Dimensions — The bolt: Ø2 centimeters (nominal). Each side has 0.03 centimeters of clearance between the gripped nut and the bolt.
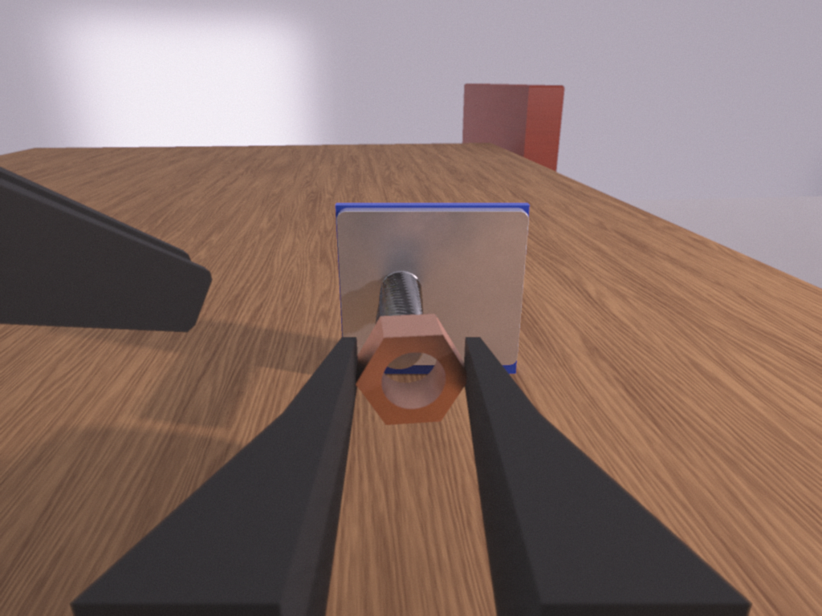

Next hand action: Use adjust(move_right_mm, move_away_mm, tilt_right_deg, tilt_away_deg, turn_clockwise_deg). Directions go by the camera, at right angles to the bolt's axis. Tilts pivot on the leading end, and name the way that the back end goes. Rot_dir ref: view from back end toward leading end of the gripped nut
adjust(-3.4, 2.9, -7, 0, 0)
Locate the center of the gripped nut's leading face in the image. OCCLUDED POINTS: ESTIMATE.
(407, 356)
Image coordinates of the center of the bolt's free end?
(398, 347)
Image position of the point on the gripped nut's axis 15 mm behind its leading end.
(412, 378)
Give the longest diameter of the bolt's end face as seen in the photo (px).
48 px
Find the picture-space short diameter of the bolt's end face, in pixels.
43 px
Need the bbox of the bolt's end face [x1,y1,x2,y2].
[374, 325, 422, 368]
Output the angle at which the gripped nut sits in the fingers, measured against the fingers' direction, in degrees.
7°
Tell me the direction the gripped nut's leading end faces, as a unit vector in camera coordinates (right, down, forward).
[-0.12, -0.38, 0.92]
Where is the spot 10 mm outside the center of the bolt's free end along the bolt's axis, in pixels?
(398, 359)
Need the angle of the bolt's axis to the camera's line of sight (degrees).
26°
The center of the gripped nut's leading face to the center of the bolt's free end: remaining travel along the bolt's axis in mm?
13 mm
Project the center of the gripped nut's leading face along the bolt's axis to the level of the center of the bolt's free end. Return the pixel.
(408, 340)
